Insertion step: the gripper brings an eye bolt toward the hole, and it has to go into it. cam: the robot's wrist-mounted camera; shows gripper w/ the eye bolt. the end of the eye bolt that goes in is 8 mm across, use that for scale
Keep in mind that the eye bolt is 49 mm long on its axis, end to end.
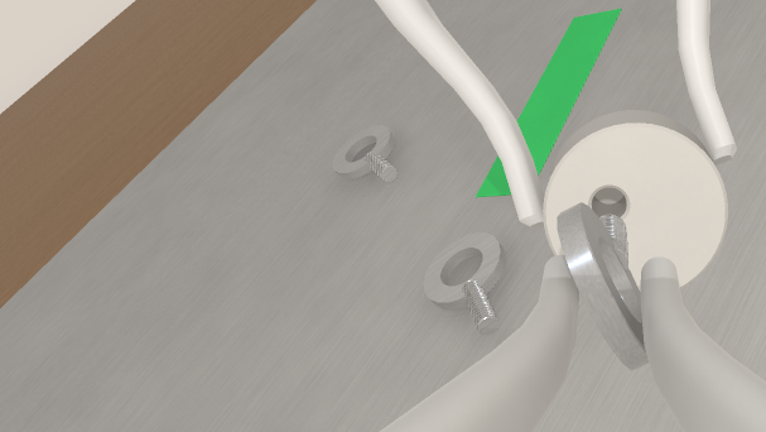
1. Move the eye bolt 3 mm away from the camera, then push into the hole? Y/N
No. That move goes the wrong way. Move the eye bolt 3 mm toward the camera. Then slide it straight in.
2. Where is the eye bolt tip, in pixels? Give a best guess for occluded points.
(609, 230)
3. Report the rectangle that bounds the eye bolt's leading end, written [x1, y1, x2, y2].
[592, 213, 626, 246]
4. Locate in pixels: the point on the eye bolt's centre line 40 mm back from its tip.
(609, 298)
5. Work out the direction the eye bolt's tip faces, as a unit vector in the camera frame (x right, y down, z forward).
[0.01, -0.25, 0.97]
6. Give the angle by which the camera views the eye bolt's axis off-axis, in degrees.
18°
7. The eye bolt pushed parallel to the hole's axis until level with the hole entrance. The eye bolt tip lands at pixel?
(609, 216)
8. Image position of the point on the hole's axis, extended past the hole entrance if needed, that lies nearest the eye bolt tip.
(609, 218)
